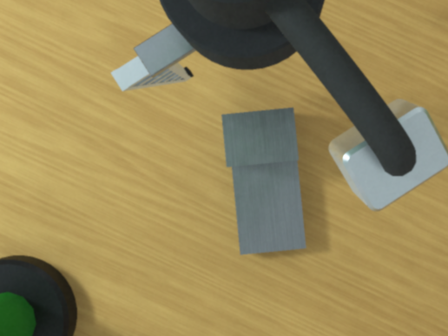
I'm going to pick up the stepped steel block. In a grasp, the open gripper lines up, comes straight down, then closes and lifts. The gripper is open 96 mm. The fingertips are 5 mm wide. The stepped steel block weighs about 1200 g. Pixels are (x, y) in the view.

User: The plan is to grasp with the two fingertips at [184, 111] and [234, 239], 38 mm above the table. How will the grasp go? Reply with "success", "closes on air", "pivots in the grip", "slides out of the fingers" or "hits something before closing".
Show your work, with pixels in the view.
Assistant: Way in: clear.
Between the pads: nothing. They close 13 mm to the side of it.
Answer: closes on air
